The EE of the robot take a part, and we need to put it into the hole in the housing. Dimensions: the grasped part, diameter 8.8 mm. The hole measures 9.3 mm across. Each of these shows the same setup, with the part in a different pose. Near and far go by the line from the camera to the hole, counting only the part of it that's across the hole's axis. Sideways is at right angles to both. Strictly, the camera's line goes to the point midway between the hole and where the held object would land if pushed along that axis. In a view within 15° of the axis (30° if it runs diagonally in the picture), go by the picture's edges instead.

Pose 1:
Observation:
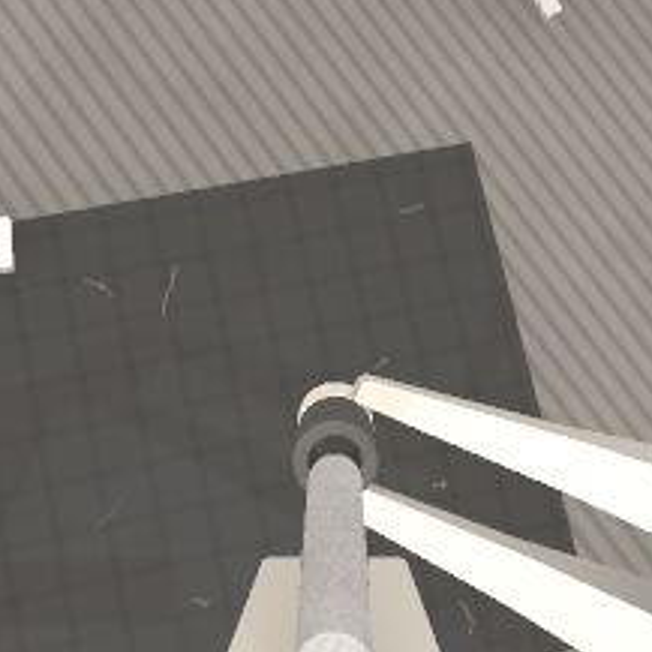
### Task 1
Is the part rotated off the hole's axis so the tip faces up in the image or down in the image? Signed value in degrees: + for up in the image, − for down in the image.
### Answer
0
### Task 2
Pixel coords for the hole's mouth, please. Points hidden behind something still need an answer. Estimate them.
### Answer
(335, 462)
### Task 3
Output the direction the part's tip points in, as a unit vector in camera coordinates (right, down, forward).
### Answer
[-0.01, -0.05, 1.00]

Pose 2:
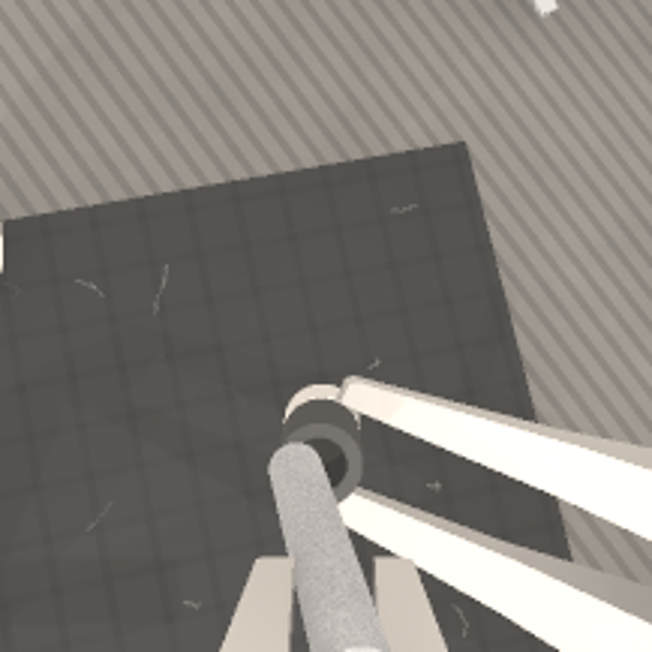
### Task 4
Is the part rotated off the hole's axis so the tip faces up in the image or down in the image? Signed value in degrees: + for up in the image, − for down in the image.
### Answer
3
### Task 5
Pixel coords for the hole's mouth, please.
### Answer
(319, 465)
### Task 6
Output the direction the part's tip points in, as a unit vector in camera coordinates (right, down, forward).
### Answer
[-0.13, -0.10, 0.99]

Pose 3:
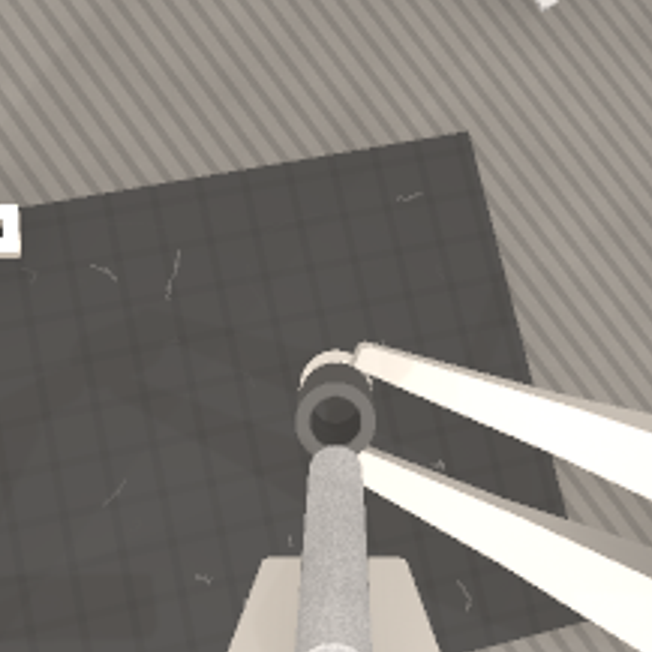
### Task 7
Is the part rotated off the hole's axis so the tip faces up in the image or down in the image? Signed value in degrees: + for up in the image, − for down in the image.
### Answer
2
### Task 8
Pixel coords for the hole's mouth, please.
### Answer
(335, 422)
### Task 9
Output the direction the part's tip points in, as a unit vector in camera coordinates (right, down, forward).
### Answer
[-0.01, -0.09, 1.00]

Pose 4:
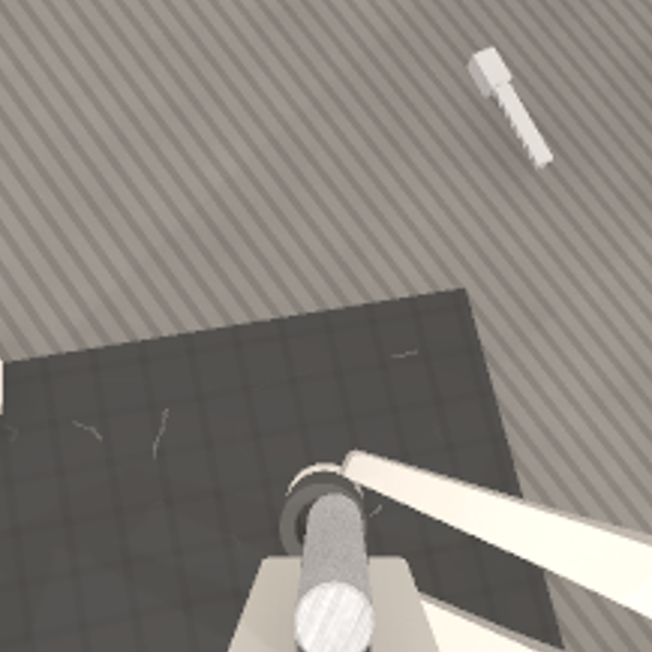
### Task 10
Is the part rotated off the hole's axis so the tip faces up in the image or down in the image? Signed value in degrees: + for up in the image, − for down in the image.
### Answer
0
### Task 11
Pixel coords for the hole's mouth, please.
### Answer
(323, 527)
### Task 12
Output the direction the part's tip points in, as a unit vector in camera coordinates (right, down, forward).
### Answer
[-0.01, 0.10, 0.99]

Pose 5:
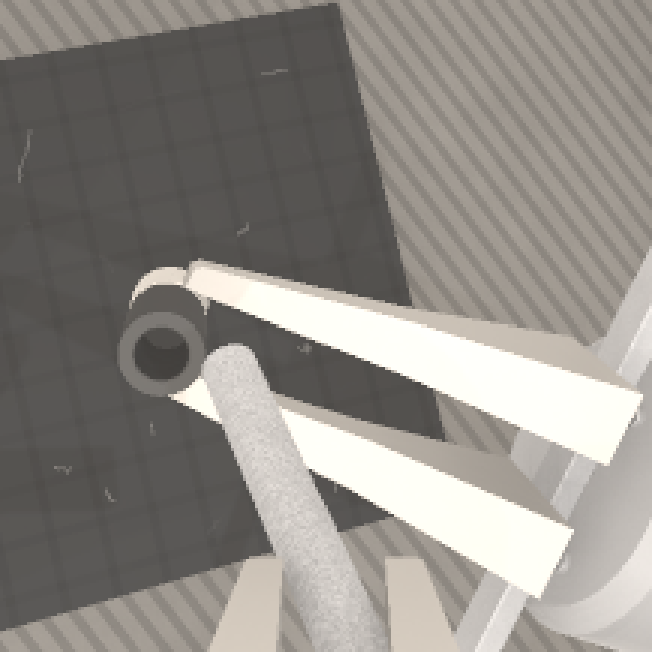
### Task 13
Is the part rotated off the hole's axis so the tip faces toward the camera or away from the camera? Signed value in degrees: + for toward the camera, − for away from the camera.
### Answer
22
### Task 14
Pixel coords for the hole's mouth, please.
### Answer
(161, 354)
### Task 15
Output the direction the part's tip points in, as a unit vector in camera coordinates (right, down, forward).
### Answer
[-0.35, -0.52, 0.78]

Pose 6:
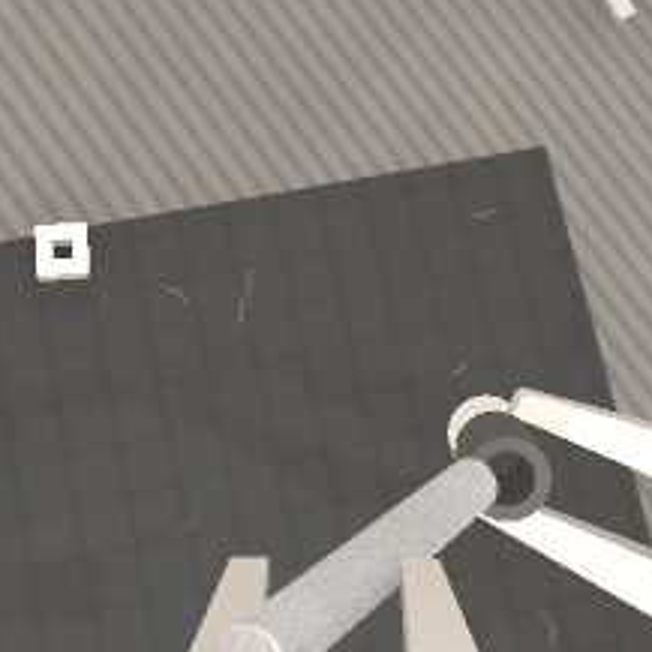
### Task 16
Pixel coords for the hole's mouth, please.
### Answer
(508, 479)
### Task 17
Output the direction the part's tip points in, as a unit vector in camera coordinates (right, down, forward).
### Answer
[0.40, -0.05, 0.92]

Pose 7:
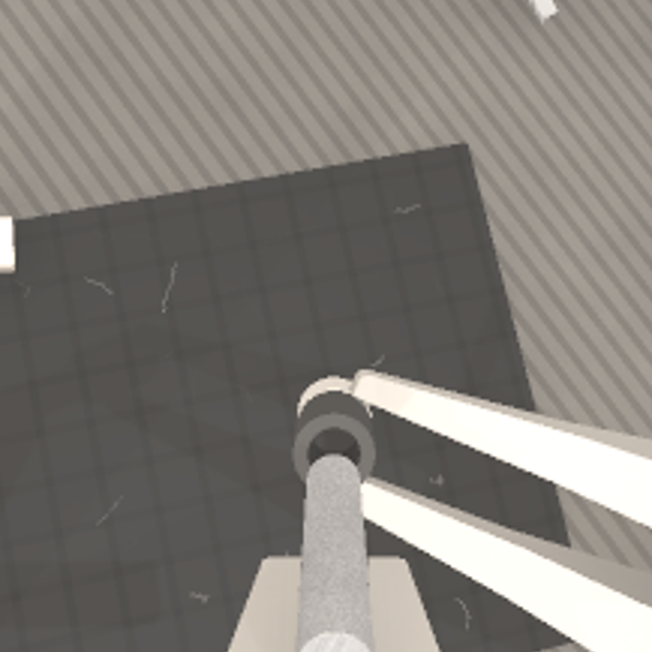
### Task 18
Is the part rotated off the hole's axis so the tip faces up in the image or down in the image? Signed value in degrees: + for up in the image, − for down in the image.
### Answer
0
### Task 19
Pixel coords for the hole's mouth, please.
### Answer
(334, 454)
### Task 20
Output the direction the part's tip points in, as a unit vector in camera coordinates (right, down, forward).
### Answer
[-0.02, -0.05, 1.00]

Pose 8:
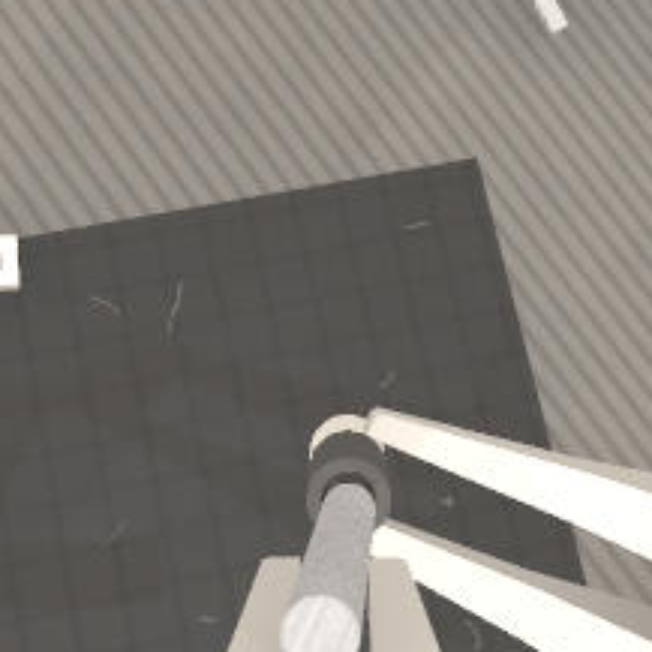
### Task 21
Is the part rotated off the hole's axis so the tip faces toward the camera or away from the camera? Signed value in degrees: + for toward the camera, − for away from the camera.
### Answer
-7
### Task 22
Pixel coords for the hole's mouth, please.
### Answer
(348, 499)
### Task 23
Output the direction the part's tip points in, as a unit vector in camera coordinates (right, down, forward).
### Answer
[0.04, 0.06, 1.00]
